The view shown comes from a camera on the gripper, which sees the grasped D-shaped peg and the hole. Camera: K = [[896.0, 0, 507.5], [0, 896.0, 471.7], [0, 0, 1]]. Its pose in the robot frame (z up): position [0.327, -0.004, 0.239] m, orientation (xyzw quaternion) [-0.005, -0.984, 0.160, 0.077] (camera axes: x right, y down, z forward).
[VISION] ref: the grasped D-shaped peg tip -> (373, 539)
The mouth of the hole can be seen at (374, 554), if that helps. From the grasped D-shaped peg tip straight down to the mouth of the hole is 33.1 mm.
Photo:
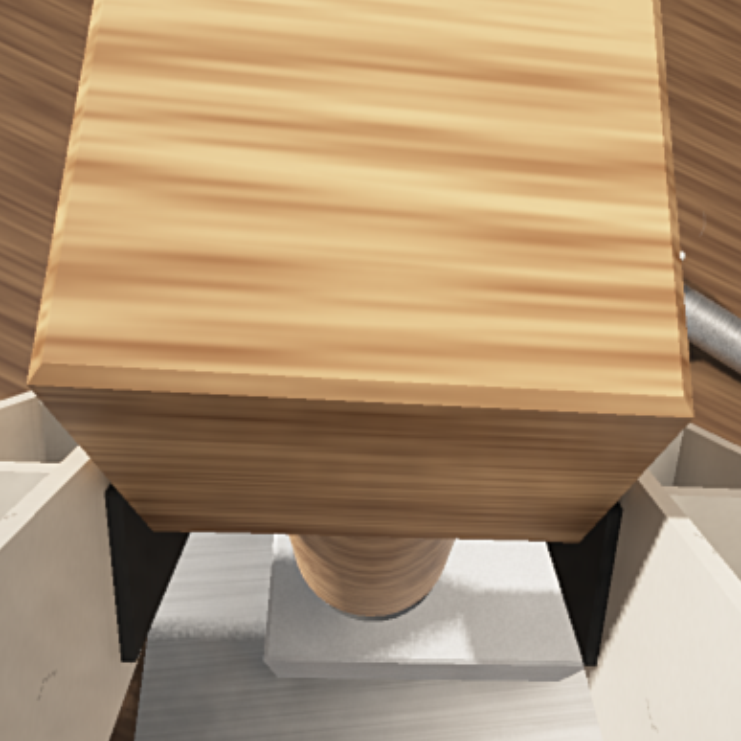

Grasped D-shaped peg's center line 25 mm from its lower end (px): (374, 501)
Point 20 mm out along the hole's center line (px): (375, 531)
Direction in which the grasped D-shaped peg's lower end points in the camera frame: [-0.15, 0.32, 0.94]
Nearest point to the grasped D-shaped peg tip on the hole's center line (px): (376, 514)
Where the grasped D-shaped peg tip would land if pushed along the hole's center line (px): (371, 576)
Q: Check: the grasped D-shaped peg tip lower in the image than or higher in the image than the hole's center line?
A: Lower
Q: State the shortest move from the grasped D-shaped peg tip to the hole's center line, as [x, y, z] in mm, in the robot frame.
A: [-0.6, -4.9, 0.0]
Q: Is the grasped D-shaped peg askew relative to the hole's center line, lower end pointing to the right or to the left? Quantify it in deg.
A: 0°
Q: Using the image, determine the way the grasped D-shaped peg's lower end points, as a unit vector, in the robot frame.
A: [0.00, 0.00, -1.00]
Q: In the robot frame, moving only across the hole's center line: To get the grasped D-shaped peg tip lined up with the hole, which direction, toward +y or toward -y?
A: -y
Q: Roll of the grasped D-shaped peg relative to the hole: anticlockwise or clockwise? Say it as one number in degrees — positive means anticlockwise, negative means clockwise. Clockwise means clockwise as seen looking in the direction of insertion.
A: 1
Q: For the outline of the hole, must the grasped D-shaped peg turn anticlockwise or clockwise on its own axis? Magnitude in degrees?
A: 1° clockwise
